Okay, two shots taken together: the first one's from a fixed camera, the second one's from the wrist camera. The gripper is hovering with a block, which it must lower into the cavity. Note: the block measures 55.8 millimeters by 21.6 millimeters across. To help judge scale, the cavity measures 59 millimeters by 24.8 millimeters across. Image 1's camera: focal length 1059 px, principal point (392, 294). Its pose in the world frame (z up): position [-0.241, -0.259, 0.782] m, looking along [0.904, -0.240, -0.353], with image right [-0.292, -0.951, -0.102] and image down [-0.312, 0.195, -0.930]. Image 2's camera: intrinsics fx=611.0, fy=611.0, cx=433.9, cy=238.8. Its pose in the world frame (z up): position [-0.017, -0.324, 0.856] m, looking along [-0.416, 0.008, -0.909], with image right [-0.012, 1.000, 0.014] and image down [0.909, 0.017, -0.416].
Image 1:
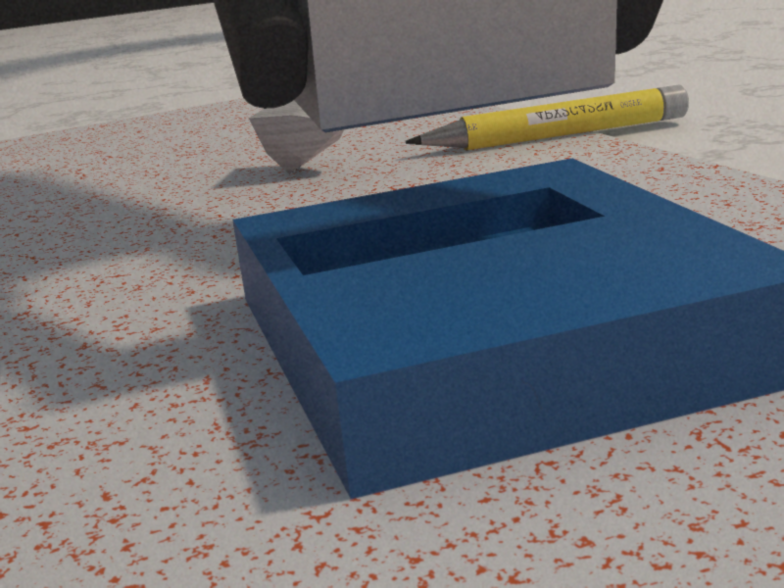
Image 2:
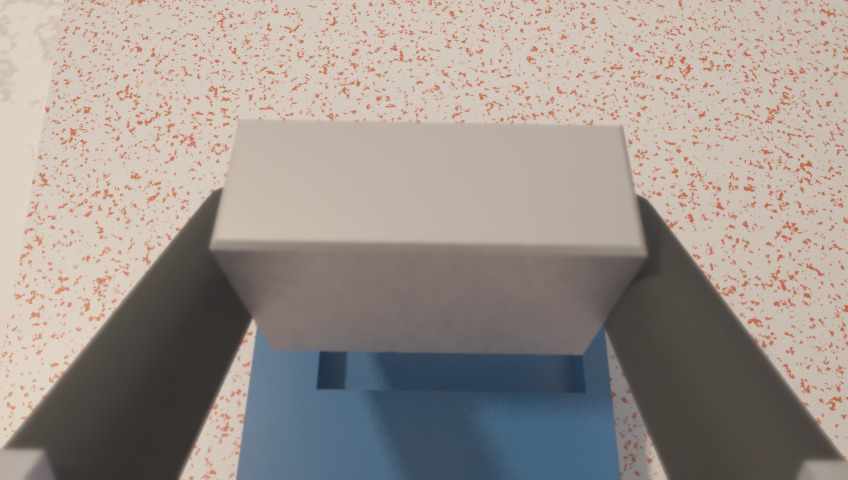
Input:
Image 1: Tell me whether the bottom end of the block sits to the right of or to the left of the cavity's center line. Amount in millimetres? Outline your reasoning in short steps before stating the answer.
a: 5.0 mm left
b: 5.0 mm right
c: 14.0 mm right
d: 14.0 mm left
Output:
Lower end at (452, 96), cavity at (437, 227)
Gap along the axis ≈ 24.8 mm
Pushed straight in, it lands at (462, 222)
Its miss has a component of 25.6 px right
Scale that way ≈ 5.16 px/mm
Offset = 25.6 / 5.16 = 5.0 mm
Answer: b
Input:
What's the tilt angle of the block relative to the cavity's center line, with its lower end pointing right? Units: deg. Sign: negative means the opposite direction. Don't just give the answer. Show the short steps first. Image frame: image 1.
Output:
Lower end at (452, 96)
10 mm back along its center line: (449, 42)
If it were straight, that would be at (447, 41)
The difference has a component of 1.9 px right
At about 5.49 px/mm, that's 1.9 / 5.49 = 0.3 mm
Its tail end leans asin(0.3 / 10) = 2° that way, so its lower end points left
Answer: -2
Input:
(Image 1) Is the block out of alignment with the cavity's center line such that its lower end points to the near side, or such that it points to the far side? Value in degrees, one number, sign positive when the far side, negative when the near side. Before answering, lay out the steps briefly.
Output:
If it were straight, the block would be seen about 80° from end-on
It's seen about 74° from end-on
Its tail end leans 80 - 74 = 6° to the near side, so its lower end points to the far side
Answer: 6
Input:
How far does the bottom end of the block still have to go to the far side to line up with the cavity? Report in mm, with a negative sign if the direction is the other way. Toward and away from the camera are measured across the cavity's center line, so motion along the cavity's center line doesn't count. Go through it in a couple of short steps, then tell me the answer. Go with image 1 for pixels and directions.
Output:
Image 1: lower end at (452, 96), cavity at (437, 227)
Image 2: lower end at (429, 299), cavity at (451, 335)
Let g be the gap along the axis, d the offset away from image 1's camera, and s the offset to the right in image 1
s ≈ 5.0 mm
In image 1 it looks 24.1 mm out along the axis: 0.95 g + 0.3 d = 24.1
In image 2 it looks 6.1 mm out along the axis: 0.27 g - 0.95 d + 0.18 s = 6.1
Solving: g = 24.9 mm, d = 1.6 mm
Answer: -1.6
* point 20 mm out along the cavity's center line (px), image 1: (428, 125)
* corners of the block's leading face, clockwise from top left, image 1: (299, 104), (560, 64), (607, 87), (325, 132)
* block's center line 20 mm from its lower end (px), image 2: (429, 248)
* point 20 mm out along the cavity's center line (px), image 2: (455, 308)
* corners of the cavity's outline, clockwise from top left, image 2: (325, 282), (576, 286), (585, 393), (316, 389)
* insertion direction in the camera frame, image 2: [-0.01, 0.42, 0.91]
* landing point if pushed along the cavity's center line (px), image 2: (428, 335)
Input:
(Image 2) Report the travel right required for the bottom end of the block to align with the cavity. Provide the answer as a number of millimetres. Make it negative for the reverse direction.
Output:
5.2
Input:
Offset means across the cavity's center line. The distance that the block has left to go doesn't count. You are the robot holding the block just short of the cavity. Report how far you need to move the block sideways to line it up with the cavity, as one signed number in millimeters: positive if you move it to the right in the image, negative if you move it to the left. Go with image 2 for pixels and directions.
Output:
+5.2 mm
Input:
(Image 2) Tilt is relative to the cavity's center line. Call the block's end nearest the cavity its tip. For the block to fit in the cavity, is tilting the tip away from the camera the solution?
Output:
Yes
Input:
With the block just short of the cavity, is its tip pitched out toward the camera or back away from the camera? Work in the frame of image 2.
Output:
Out toward the camera
